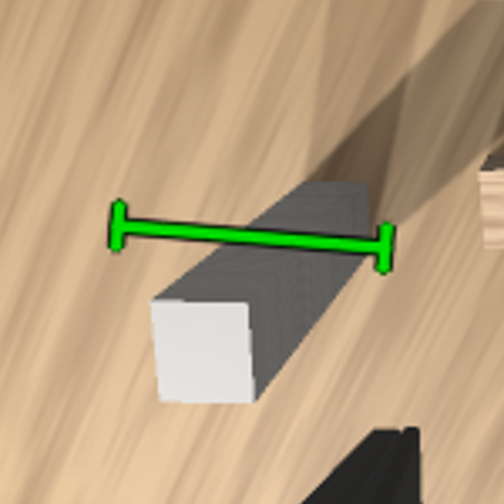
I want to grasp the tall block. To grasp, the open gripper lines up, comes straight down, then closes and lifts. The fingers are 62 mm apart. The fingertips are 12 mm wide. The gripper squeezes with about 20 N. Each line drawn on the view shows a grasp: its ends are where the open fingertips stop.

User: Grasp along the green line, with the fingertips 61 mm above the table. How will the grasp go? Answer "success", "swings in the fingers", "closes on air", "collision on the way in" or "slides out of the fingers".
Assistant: success
